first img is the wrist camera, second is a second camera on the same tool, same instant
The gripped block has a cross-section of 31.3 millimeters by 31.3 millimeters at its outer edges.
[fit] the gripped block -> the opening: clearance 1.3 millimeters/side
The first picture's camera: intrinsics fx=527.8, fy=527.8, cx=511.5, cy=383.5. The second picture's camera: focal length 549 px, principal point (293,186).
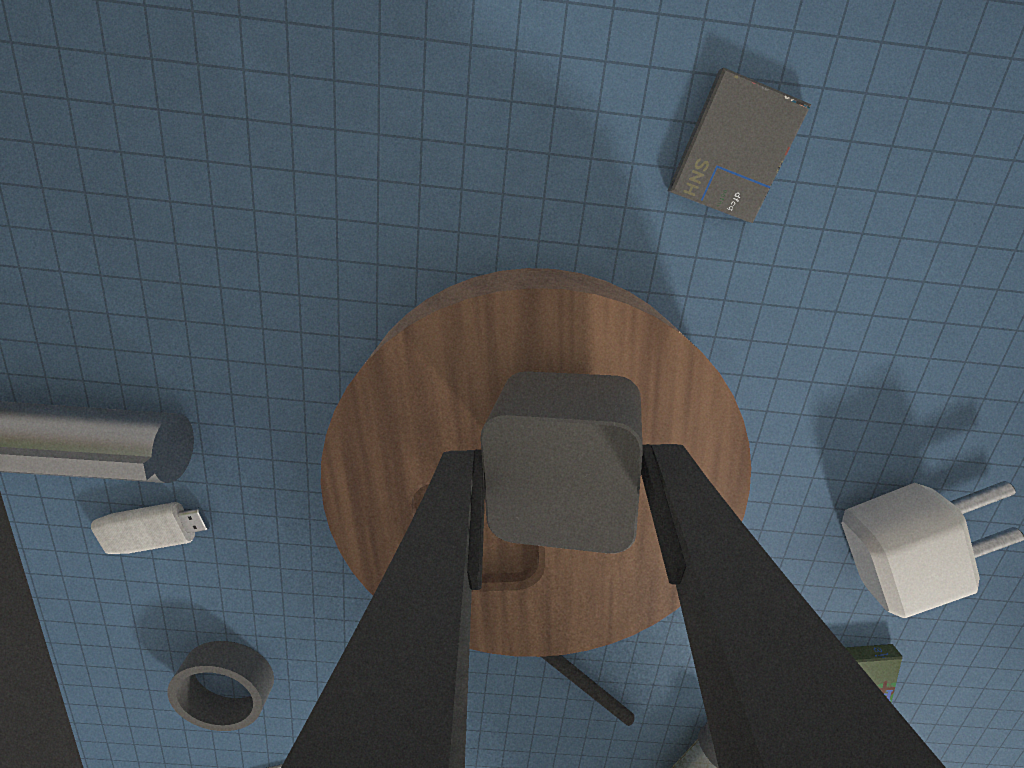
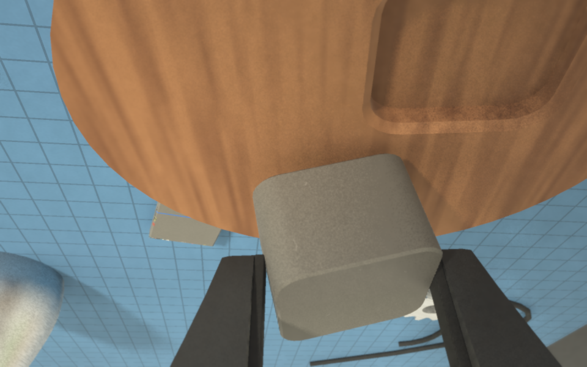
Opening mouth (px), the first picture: (476,538)
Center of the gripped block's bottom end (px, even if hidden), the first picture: (570,433)
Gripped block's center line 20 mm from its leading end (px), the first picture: (560,481)
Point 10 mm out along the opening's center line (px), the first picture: (474,563)
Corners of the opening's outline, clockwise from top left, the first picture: (407,487), (537,483), (539,585), (420,589)
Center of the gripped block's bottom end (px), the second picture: (327,206)
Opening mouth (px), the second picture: (477,65)
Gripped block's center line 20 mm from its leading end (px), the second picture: (353,289)
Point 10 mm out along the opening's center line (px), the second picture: (489,110)
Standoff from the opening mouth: 7 mm
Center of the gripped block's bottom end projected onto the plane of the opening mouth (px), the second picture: (325,180)
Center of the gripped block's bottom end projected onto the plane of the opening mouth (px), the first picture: (567,420)
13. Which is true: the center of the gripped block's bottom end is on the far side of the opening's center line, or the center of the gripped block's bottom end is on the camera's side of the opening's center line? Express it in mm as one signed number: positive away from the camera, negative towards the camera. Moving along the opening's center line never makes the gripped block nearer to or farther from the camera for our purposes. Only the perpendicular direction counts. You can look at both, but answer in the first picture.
-35
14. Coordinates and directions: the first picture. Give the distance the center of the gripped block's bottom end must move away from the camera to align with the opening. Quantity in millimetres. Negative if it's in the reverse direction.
35
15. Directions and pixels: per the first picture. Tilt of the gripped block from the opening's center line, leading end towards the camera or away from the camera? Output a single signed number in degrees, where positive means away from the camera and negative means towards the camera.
-2.8
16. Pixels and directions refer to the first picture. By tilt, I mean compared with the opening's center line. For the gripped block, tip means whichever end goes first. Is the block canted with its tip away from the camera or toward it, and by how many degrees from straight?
Tip toward the camera, 2.8°
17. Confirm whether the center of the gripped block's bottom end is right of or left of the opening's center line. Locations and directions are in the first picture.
Right
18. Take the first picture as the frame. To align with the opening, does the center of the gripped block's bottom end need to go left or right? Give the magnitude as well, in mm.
Left, 25 mm
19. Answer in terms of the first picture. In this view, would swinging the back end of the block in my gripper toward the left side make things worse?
Yes
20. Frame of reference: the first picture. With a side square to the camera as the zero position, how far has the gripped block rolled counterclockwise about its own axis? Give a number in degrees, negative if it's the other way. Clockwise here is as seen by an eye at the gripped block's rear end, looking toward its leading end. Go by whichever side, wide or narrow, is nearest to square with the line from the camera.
9.7
